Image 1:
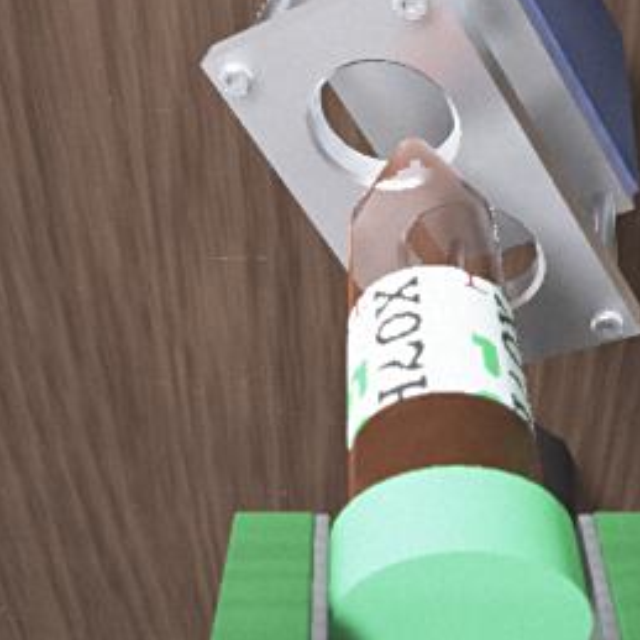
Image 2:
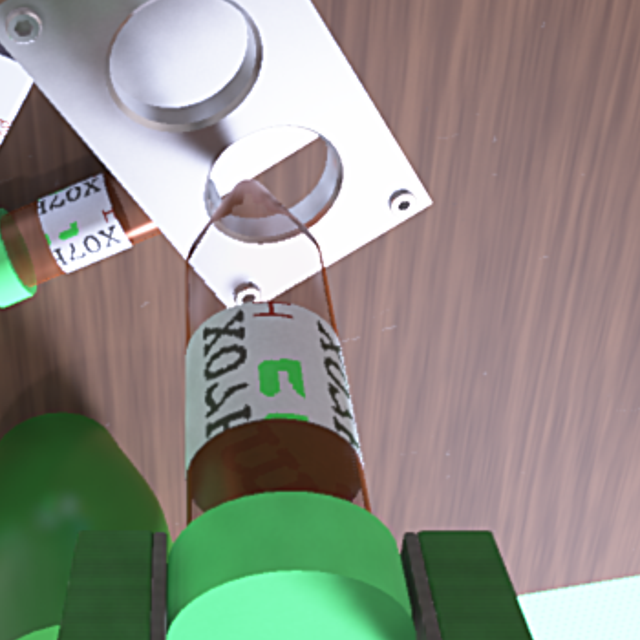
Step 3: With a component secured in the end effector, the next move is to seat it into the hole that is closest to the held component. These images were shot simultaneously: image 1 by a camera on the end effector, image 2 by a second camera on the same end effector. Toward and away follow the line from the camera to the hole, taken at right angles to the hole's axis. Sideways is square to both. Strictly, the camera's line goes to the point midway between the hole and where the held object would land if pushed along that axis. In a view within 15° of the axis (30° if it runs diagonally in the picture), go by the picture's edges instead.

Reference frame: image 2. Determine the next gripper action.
Tilt the component's tail end 11 degrees right and 4 degrees away from the camera, pivoting on its leading end. Move the component 0.6 cm right and 0.5 cm away from the camera. Then slide it straight in.
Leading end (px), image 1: (413, 151)
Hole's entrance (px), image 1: (381, 126)
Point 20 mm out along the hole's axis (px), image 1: (363, 188)
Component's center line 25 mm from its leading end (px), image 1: (422, 236)
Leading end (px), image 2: (247, 191)
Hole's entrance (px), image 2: (274, 186)
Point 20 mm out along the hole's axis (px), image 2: (303, 246)
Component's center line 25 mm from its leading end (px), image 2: (255, 272)
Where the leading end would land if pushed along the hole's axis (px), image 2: (242, 181)
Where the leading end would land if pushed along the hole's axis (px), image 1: (416, 141)
